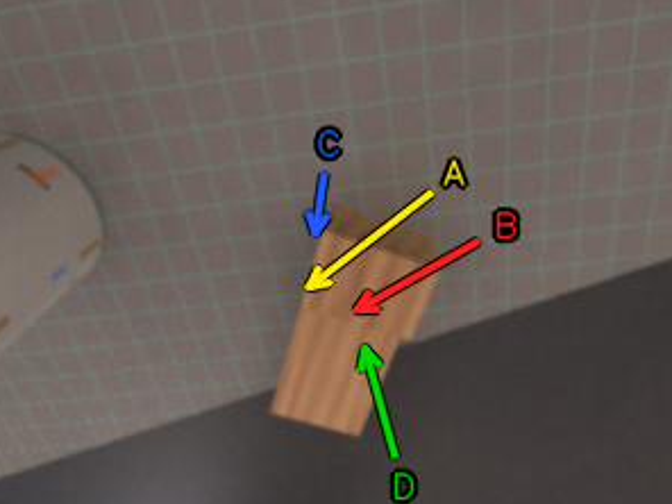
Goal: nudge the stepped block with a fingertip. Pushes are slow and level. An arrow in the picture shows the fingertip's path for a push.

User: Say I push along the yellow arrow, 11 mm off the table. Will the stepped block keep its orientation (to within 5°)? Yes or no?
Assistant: No
